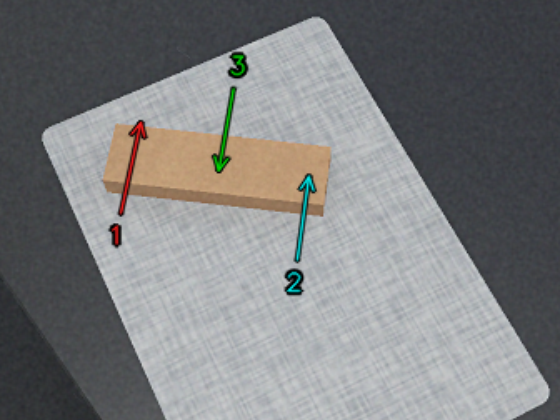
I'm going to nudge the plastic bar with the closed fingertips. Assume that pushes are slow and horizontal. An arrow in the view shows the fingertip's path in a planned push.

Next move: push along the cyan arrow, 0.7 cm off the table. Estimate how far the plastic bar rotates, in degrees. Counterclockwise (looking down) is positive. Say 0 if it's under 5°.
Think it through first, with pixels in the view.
The push goes from (297, 260) to (308, 176).
In the view, it goes mostly up.
The center of mass is at (218, 169).
The push's line passes right of the center of mass.
Pushing up, right of the center of mass, turns it counterclockwise.
Answer: 23
